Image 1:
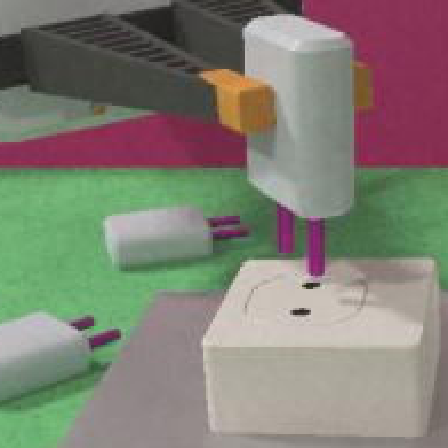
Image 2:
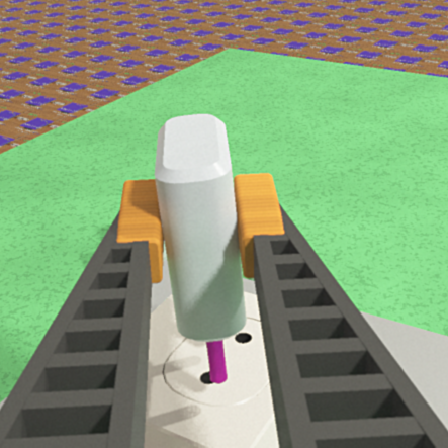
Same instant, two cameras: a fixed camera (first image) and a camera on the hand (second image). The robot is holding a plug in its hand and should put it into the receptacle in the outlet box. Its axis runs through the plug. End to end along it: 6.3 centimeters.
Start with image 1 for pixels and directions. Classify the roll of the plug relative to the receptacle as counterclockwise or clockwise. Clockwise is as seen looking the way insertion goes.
counterclockwise

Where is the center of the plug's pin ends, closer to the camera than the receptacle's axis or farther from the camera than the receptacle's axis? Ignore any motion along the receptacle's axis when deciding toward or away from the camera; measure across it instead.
farther

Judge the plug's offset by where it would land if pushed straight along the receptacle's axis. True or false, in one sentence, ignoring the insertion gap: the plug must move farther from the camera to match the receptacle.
False, it must not move farther from the camera.

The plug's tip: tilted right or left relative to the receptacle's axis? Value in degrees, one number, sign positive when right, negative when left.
-3

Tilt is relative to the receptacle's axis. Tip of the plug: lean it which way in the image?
Right
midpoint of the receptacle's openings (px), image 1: [306, 298]
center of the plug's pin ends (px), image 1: [300, 263]
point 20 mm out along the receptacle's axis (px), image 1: [301, 225]
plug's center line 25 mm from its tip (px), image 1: [299, 171]
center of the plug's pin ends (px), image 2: [217, 356]
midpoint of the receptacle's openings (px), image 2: [226, 357]
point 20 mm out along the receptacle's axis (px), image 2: [222, 298]
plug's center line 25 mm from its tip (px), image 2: [207, 276]
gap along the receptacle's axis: 6.9 mm
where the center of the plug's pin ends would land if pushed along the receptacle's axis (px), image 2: [219, 376]
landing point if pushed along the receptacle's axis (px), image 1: [302, 287]

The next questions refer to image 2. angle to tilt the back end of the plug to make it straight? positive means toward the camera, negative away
+2°

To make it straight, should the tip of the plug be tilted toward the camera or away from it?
The tip should be tilted 2° away from the camera.
